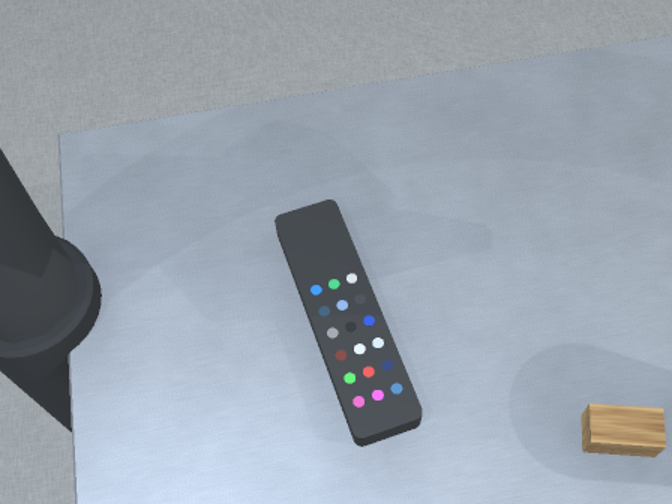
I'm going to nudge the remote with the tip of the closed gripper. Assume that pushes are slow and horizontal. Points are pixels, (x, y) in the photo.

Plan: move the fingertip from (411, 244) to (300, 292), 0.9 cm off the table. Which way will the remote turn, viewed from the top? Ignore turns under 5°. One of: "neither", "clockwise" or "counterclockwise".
counterclockwise
